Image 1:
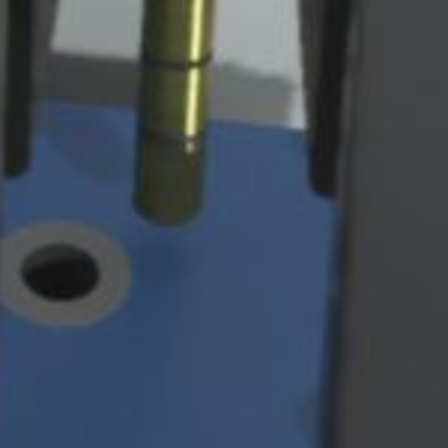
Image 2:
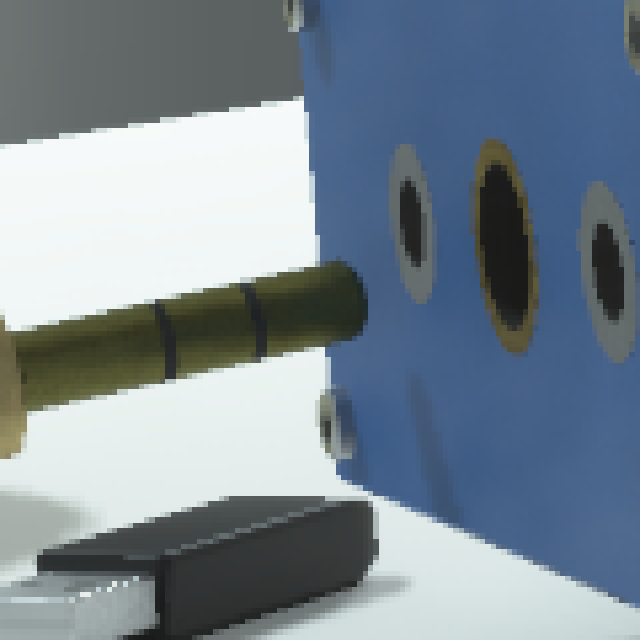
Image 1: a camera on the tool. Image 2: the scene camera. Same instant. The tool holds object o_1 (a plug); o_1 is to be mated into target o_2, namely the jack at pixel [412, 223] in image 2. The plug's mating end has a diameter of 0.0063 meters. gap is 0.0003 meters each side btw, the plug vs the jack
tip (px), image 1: (166, 211)
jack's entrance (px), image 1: (60, 272)
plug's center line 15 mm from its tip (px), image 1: (175, 66)
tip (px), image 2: (358, 296)
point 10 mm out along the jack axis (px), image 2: (290, 237)
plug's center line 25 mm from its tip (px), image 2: (62, 363)
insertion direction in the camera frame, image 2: [0.96, -0.05, 0.27]
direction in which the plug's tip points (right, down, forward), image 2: [0.93, -0.12, 0.34]
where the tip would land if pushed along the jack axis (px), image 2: (389, 293)
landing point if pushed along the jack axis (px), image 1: (163, 234)
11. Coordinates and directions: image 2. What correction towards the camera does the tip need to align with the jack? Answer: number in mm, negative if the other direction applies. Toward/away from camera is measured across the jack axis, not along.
9
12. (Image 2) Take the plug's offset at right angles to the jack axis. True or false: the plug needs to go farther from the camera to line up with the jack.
False
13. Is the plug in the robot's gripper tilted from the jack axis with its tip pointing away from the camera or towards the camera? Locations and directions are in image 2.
away
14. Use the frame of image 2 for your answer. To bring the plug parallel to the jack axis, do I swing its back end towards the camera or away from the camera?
away
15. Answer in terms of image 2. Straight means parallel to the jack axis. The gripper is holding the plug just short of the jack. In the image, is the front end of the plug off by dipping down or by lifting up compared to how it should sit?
up
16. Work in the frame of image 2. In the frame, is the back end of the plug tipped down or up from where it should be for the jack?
down
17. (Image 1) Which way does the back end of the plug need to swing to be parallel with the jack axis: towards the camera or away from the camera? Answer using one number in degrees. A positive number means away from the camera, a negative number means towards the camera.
-5
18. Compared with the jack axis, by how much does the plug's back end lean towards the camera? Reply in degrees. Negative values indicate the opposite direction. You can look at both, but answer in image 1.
-5
